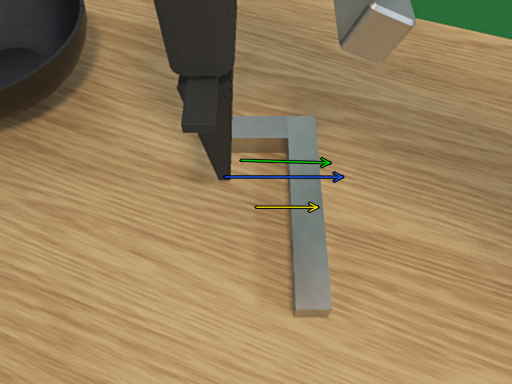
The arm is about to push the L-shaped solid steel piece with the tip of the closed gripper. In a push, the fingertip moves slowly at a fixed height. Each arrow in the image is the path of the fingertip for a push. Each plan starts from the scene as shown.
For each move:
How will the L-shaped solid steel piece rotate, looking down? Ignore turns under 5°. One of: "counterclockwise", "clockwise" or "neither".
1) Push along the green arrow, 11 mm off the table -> clockwise
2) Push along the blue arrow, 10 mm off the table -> clockwise
